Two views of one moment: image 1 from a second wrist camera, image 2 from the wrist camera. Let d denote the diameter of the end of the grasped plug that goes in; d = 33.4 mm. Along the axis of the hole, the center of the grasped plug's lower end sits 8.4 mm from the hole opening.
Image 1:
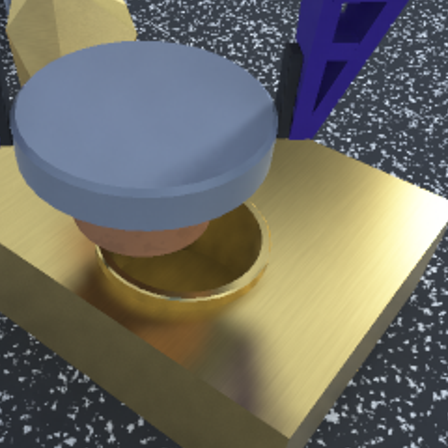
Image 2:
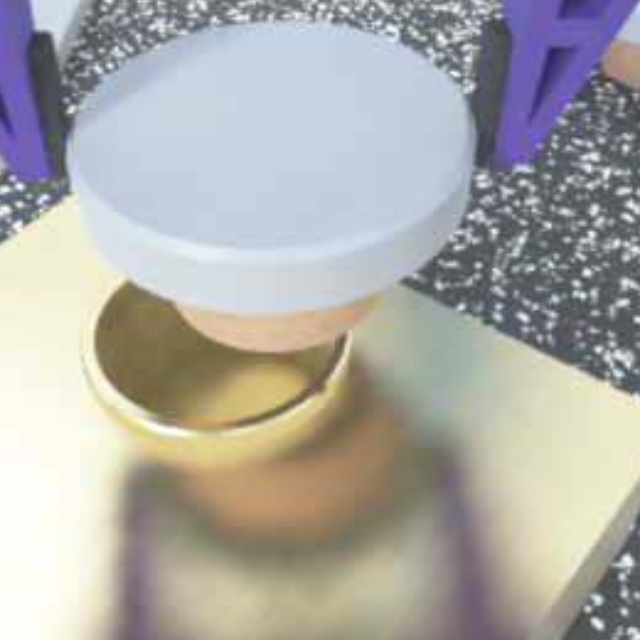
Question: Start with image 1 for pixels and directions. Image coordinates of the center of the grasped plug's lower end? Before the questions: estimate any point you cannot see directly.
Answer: [142, 206]
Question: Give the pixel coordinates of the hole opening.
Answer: [182, 232]
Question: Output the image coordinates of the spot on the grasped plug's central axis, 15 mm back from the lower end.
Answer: [143, 145]
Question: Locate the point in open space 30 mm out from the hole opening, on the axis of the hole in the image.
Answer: [193, 111]
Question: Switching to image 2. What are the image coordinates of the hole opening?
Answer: [214, 327]
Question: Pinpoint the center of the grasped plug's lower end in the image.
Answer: [276, 273]
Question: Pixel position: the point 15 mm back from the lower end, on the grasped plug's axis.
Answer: [271, 181]
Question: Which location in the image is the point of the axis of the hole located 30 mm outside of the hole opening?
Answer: [192, 145]
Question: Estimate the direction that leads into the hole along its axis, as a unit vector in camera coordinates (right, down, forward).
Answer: [0.05, 0.67, 0.74]
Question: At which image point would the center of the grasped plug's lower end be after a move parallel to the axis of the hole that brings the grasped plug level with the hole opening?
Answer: [278, 318]
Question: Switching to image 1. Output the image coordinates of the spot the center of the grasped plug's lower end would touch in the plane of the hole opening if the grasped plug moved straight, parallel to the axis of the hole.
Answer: [141, 235]
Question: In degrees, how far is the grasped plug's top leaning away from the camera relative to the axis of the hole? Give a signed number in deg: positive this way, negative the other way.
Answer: 0
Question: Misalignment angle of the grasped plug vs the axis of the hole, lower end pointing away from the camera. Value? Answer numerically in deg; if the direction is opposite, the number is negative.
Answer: 0
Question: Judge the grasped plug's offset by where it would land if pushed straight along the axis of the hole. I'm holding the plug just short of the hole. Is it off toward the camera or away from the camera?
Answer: It's off toward the camera.
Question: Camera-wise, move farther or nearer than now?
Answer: Farther
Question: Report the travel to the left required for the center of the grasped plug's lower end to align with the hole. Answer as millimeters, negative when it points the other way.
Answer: -9
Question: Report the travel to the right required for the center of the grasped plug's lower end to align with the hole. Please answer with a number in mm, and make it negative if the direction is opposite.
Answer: +9
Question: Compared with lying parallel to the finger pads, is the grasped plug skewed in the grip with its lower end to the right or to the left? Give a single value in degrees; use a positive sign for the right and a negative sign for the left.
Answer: -2
